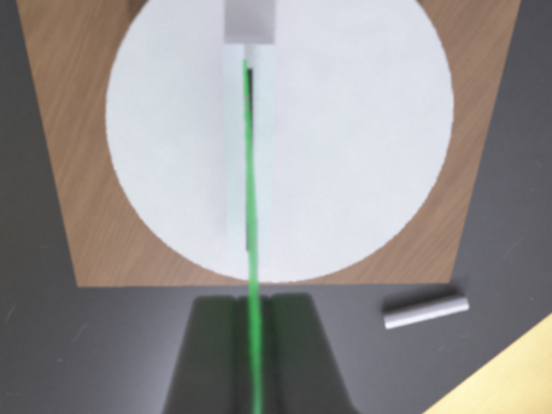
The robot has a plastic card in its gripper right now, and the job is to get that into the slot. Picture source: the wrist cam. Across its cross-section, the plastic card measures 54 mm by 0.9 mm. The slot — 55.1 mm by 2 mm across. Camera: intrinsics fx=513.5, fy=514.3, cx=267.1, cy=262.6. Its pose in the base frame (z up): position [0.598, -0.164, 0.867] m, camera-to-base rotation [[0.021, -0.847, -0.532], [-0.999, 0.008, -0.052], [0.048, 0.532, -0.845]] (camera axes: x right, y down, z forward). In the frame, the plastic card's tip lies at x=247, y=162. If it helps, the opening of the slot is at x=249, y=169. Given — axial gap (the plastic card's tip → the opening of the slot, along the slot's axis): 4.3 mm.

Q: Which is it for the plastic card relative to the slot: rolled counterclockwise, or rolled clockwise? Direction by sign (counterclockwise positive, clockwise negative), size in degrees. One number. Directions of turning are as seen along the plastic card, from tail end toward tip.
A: 1
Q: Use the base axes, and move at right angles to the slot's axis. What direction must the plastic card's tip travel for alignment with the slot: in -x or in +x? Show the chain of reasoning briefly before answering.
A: Move right ≈ 0.5 mm, along [0.04, -1.00, 0.00]
Move away from the camera ≈ 3.6 mm, along [-1.00, -0.04, 0.00]
x: 0.5 × 0.04 + 3.6 × -1.0 = -3.6 mm
Answer: -x
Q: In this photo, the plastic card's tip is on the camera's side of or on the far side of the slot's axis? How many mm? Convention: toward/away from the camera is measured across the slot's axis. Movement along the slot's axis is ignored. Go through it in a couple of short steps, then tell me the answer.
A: Tip at x=247, y=162, slot at x=249, y=169
Gap along the axis ≈ 4.3 mm
Pushed straight in, it lands at x=247, y=157
Its miss has a component of 12.0 px towards the camera
Scale that way ≈ 3.34 px/mm
Offset = 12.0 / 3.34 = 3.6 mm
Answer: Camera's side, 3.6 mm
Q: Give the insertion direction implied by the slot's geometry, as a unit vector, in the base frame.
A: [0.00, 0.00, -1.00]
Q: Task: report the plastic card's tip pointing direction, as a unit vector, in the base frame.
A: [0.00, 0.00, -1.00]
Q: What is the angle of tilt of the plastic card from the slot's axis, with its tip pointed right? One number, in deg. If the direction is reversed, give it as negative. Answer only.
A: 0
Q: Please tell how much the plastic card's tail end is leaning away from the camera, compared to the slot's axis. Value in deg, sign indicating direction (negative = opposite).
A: 0
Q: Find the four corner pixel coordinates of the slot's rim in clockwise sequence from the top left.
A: x=245, y=69, x=253, y=69, x=252, y=250, x=245, y=250
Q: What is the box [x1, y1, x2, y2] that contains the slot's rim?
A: [245, 69, 253, 250]
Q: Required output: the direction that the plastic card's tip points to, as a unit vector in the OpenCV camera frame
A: [-0.05, -0.53, 0.85]
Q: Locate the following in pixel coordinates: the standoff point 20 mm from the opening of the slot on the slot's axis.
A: x=250, y=199
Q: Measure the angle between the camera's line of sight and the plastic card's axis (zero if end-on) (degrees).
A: 21°
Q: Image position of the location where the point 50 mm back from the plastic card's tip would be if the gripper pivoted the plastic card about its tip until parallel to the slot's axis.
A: x=251, y=258
